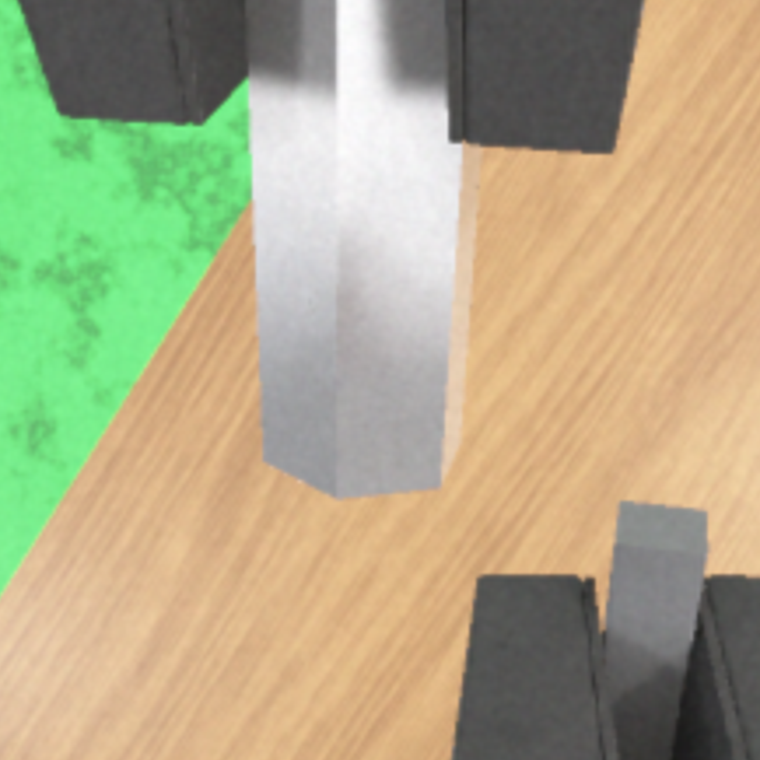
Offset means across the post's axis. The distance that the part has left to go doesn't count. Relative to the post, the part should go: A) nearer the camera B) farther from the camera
A
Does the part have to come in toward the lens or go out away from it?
in
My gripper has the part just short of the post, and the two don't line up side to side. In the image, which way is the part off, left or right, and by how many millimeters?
Left, 21.8 mm
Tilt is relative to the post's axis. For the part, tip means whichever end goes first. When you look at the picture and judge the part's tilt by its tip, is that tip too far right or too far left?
The tip is too far left.
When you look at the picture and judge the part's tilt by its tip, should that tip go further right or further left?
The tip should go further right.
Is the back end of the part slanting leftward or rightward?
It slants rightward.
